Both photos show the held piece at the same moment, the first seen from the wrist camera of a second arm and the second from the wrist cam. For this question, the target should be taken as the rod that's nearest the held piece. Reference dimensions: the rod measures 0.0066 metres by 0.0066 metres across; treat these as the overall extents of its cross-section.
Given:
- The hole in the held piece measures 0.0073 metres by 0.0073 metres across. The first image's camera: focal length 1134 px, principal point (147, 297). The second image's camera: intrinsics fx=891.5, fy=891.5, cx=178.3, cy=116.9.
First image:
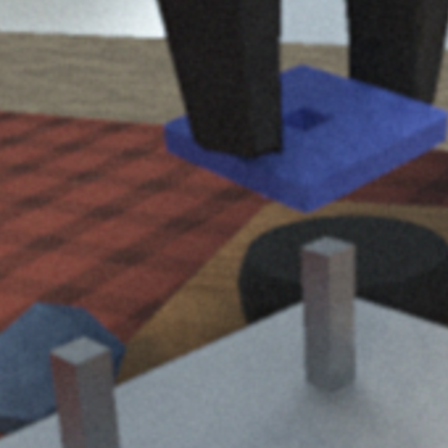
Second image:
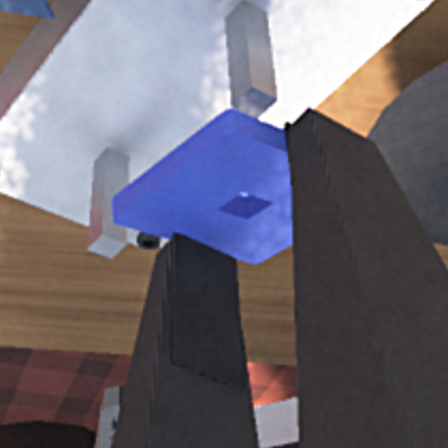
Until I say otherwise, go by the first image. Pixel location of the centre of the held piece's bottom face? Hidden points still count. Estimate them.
(304, 145)
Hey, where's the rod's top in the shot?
(327, 246)
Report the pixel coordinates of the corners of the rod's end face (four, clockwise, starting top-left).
(301, 247), (326, 237), (353, 245), (329, 255)
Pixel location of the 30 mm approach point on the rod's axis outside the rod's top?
(324, 80)
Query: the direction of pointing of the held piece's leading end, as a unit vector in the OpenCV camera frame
[0.09, 0.83, 0.55]
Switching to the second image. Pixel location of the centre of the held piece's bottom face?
(242, 182)
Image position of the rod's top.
(254, 103)
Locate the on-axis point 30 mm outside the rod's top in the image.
(267, 226)
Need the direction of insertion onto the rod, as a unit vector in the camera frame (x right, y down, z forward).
[-0.01, -0.71, 0.70]
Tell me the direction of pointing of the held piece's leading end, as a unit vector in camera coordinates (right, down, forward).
[-0.05, -0.82, 0.57]
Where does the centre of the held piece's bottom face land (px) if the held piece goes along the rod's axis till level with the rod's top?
(236, 108)
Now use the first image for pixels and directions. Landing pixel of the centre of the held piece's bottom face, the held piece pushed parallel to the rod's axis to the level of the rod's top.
(307, 248)
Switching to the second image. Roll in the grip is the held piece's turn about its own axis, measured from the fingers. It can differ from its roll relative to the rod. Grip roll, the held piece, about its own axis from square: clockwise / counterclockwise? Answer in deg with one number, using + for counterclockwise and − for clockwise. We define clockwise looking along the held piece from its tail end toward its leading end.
-1
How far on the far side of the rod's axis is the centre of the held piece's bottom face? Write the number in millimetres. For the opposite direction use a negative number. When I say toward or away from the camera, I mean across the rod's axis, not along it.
0.8
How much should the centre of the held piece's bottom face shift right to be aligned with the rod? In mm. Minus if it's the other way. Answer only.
3.6
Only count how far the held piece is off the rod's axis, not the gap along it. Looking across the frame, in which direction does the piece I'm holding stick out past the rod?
To the left.
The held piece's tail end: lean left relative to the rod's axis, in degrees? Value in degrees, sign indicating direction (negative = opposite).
-1
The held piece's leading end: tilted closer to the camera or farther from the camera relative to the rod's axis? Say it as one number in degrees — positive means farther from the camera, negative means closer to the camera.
-10
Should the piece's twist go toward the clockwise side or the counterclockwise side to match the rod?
counterclockwise
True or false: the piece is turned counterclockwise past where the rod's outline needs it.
False
